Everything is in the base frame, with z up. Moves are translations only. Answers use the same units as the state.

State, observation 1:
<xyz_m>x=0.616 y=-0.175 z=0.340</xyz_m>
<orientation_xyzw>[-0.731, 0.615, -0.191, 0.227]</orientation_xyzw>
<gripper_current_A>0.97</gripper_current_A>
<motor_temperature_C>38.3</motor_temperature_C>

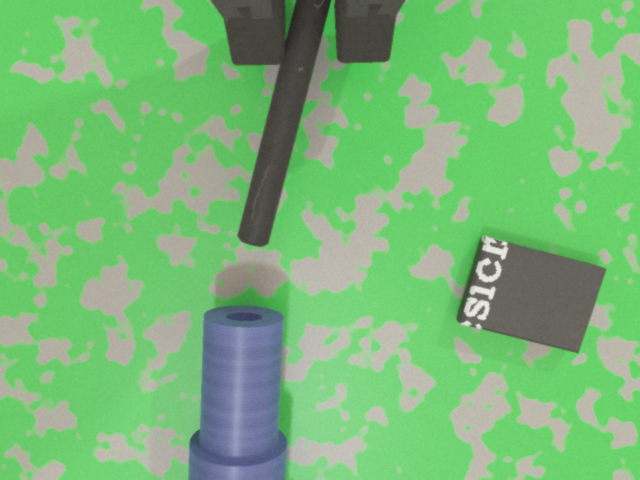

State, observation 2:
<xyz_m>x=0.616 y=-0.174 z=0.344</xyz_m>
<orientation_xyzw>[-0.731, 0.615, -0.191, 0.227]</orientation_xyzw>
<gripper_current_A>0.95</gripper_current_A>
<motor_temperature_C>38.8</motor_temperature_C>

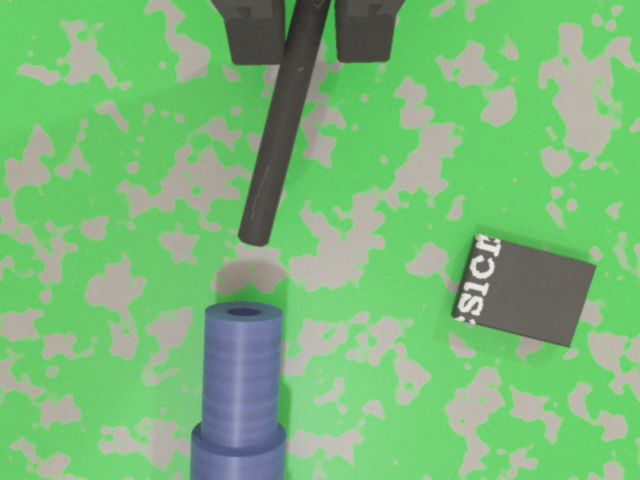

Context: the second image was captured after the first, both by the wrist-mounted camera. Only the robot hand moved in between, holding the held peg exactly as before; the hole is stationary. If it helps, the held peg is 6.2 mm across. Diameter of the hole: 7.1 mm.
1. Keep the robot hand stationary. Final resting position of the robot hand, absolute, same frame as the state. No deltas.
x=0.616 y=-0.174 z=0.344
